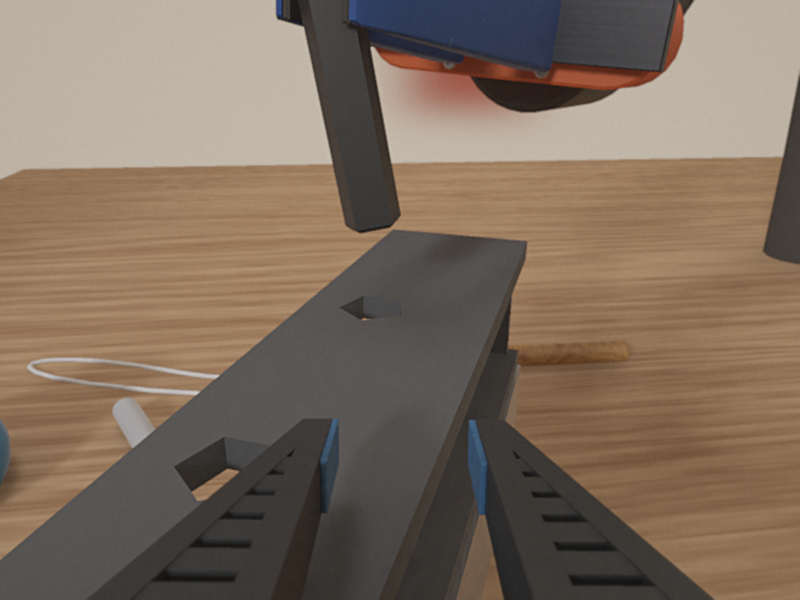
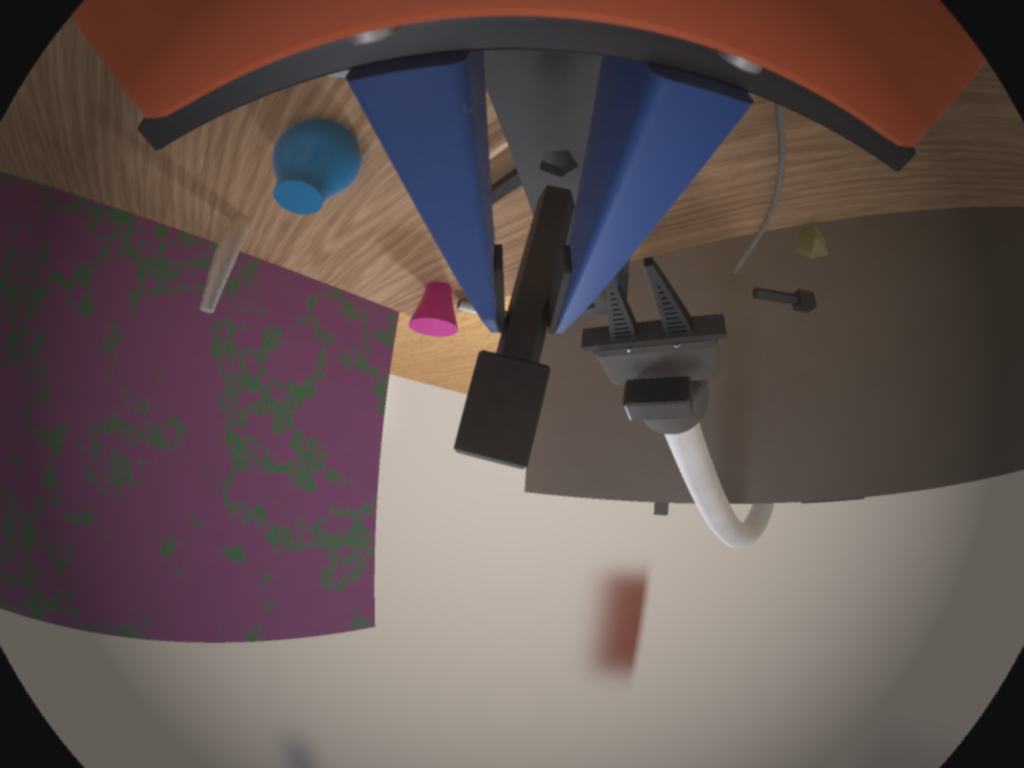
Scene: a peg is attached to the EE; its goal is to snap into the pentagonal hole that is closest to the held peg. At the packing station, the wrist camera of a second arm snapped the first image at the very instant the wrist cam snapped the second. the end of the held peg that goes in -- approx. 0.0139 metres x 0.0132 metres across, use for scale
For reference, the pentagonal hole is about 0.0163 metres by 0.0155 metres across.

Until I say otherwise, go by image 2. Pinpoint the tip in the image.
[557, 195]
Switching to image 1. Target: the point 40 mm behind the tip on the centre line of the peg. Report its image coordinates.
[340, 52]
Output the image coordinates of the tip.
[374, 226]
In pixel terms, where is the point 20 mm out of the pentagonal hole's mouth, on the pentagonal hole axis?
[372, 230]
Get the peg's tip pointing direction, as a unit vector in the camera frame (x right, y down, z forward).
[0.18, 0.93, 0.32]
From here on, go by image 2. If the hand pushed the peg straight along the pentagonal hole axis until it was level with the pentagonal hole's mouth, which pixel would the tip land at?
[557, 160]
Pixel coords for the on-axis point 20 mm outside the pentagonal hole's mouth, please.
[558, 197]
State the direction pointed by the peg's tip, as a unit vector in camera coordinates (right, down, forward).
[0.24, -0.96, 0.16]
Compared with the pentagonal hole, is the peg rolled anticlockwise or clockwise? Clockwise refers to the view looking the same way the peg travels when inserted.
Clockwise
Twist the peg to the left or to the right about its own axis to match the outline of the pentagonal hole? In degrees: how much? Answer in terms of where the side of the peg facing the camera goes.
Left, 14.8°
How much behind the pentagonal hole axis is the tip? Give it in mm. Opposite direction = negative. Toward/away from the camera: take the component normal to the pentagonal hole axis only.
-1.5
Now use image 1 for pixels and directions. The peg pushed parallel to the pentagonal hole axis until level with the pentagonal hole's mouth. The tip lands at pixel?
[375, 305]
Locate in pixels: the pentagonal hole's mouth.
[373, 307]
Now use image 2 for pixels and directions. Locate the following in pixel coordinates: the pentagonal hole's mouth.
[558, 163]
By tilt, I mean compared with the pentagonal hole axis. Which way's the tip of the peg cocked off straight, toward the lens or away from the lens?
Toward
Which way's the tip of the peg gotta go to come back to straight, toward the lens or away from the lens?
Away
